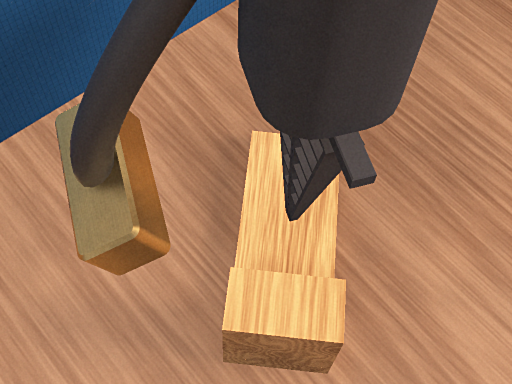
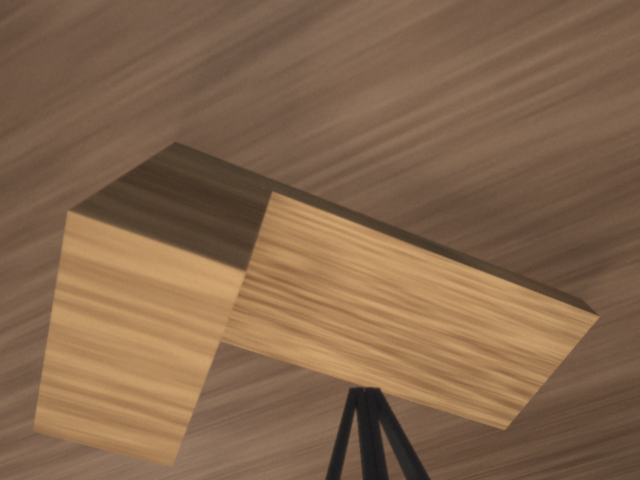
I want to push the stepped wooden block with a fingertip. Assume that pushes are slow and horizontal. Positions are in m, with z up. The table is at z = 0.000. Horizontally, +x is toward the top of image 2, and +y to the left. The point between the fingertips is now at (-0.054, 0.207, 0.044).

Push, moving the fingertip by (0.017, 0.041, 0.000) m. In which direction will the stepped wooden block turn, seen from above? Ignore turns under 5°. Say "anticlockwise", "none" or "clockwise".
none

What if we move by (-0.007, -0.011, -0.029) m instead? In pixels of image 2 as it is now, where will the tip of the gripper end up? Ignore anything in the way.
(389, 337)

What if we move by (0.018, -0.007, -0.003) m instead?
(399, 324)

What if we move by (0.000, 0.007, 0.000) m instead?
(332, 395)
